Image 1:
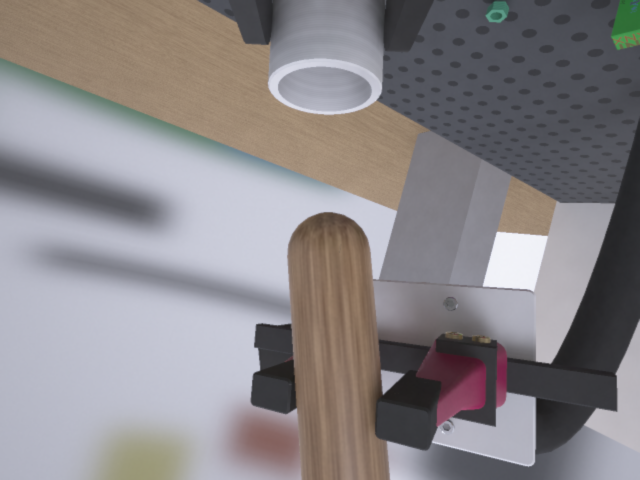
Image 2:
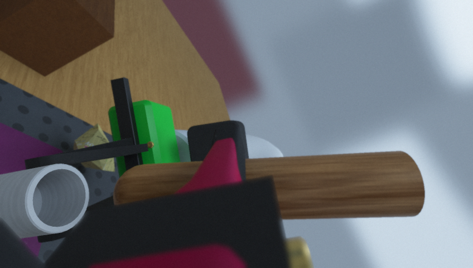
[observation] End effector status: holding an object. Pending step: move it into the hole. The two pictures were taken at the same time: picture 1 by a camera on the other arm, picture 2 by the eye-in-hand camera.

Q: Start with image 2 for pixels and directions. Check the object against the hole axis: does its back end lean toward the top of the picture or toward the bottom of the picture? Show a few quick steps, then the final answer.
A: Tip at [119, 193]
50 mm back along its center line: [262, 188]
If it were straight, that would be at [260, 170]
The difference has a component of 18.1 px toward the bottom of the picture
At about 3.17 px/mm, that's 18.1 / 3.17 = 5.7 mm
Its back end leans asin(5.7 / 50) = 7° that way, so its tip points toward the top of the picture
=> down

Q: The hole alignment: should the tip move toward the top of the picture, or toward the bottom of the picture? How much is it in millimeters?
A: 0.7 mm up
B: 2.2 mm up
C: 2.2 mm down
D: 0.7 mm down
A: B

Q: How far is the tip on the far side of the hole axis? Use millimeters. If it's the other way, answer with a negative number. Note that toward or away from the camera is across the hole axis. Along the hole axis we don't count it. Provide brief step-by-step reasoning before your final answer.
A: Image 2: tip at [119, 193], hole at [62, 196]
Image 1: tip at [325, 213], hole at [324, 91]
Let g be the gap along the axis, d the offset away from image 2's camera, and s the offset downward in image 2
s ≈ 2.2 mm
In image 2 it looks 15.7 mm out along the axis: 0.68 g + 0.74 d - 0.01 s = 15.7
In image 1 it looks 26.6 mm out along the axis: 0.9 g - 0.43 d + 0.06 s = 26.6
Solving: g = 27.5 mm, d = -4.0 mm
=> -4.0

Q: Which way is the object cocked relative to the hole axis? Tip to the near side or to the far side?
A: near side

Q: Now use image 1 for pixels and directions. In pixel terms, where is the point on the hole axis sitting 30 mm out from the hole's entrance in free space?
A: [318, 221]

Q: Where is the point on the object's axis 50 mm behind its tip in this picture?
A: [342, 433]

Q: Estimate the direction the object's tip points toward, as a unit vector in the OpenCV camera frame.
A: [-0.07, -0.99, 0.09]

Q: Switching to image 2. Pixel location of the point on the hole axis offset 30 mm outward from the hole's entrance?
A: [132, 185]

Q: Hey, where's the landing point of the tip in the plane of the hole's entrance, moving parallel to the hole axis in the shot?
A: [52, 204]

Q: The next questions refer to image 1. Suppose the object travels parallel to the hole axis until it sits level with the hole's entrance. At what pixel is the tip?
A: [331, 100]

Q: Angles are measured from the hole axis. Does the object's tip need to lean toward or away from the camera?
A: It needs to lean toward the camera.

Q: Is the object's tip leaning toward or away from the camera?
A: It's leaning away from the camera.
